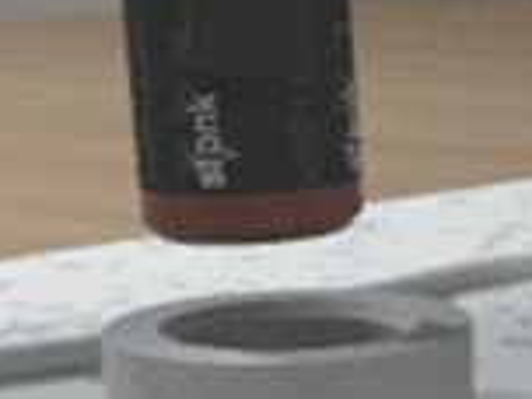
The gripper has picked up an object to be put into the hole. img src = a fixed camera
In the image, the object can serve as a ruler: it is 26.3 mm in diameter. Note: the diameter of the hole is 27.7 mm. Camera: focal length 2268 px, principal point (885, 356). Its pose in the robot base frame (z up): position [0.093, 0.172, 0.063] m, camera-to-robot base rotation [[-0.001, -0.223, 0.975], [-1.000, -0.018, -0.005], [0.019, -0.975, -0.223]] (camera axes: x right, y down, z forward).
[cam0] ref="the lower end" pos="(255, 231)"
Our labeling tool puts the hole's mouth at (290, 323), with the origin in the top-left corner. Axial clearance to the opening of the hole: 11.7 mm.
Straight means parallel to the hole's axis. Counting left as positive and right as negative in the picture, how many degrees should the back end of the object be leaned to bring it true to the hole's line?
-2°
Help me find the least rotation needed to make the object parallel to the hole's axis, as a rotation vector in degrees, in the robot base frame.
[2, 0, 0]
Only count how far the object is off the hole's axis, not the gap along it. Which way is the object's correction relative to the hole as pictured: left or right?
Right
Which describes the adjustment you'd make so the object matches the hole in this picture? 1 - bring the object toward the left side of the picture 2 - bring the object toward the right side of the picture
2
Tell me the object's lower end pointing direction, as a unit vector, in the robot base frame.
[0.00, -0.04, -1.00]
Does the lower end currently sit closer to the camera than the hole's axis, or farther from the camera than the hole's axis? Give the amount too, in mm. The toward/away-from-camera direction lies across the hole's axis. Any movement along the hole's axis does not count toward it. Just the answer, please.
0.2 mm closer
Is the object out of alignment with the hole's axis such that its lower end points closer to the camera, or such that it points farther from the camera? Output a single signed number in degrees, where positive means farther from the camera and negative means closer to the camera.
-1
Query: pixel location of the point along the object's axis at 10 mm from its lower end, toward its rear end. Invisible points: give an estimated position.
(249, 150)
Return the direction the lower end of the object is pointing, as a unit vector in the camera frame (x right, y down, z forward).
[0.02, 0.98, 0.22]
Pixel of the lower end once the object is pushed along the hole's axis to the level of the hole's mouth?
(259, 324)
